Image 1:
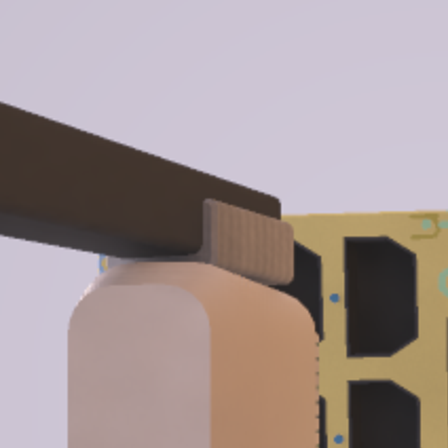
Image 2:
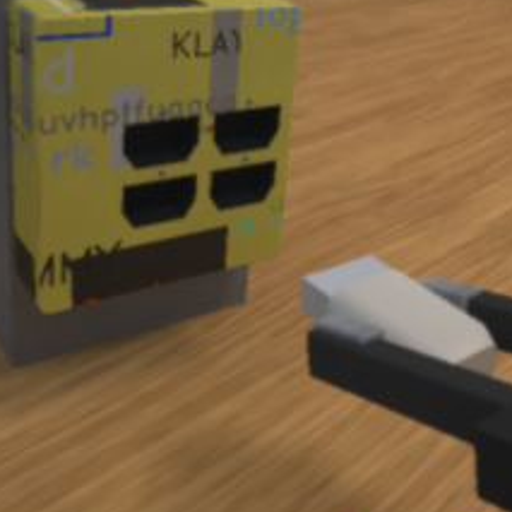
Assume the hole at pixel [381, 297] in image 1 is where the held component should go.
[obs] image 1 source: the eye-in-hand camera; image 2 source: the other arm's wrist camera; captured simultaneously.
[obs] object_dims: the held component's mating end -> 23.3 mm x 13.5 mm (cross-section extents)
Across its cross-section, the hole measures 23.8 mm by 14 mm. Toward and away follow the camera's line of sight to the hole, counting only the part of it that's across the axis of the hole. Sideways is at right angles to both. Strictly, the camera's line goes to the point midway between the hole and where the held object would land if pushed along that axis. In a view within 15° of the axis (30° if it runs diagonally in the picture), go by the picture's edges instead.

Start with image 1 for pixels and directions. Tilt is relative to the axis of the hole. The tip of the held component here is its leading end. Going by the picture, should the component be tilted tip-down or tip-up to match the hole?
tip-up
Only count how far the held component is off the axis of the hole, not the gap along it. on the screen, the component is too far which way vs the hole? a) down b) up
a
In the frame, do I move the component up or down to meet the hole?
up
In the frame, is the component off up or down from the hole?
down
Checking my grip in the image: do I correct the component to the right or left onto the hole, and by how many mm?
Right, 3.3 mm
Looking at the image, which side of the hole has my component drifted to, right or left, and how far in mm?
Left, 3.3 mm
